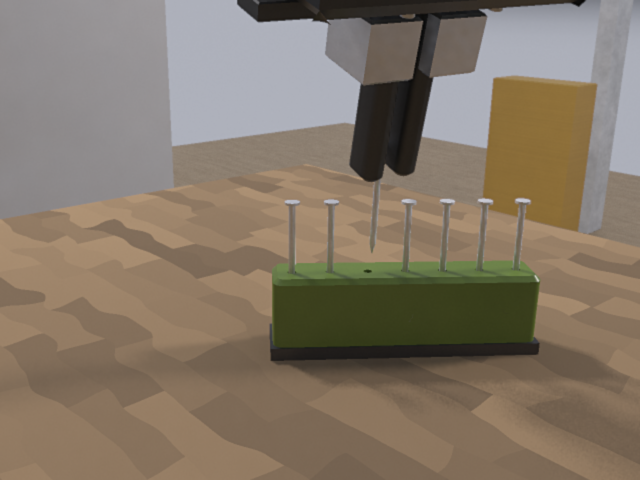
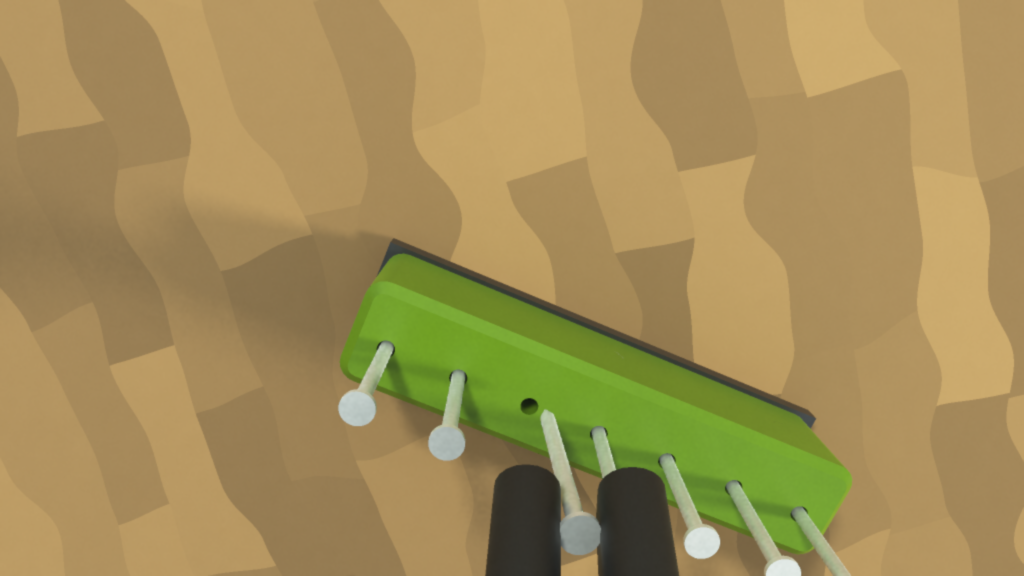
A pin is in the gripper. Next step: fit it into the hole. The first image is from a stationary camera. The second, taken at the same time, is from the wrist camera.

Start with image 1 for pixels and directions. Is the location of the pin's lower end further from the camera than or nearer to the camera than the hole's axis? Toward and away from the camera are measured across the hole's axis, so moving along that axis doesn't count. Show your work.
Image 1: leading end at [371, 253], hole at [367, 271]
Image 2: leading end at [545, 410], hole at [529, 406]
Let g be the gap along the axis, d the offset away from image 1's camera, and s the offset to the right in image 1
s ≈ 1.3 mm
In image 1 it looks 7.2 mm out along the axis: 0.94 g + 0.35 d = 7.2
In image 2 it looks 0.9 mm out along the axis: 0.39 g - 0.74 d + 0.54 s = 0.9
Solving: g = 6.5 mm, d = 3.2 mm
So: further
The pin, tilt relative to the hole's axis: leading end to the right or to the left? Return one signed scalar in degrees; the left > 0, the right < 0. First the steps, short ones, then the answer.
Leading end at [371, 253]
20 mm back along its center line: [375, 204]
If it were straight, that would be at [373, 204]
The difference has a component of 1.9 px to the right
At about 2.58 px/mm, that's 1.9 / 2.58 = 0.7 mm
Its tail end leans asin(0.7 / 20) = 2° that way, so its leading end points to the left
So: 2
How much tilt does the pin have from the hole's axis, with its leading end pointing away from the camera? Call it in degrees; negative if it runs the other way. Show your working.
Leading end at [371, 253]
20 mm back along its center line: [375, 204]
If it were straight, that would be at [373, 204]
The difference has a component of 0.7 px further from the camera
At about 0.68 px/mm, that's 0.7 / 0.68 = 1.0 mm
Its tail end leans asin(1.0 / 20) = 3° that way, so its leading end points nearer to the camera
So: -3
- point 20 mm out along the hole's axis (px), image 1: [369, 222]
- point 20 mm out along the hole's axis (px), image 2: [532, 453]
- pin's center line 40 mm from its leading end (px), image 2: [576, 521]
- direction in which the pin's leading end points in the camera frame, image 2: [-0.06, -0.22, 0.97]
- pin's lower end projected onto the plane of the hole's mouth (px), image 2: [543, 396]
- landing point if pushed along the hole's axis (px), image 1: [371, 268]
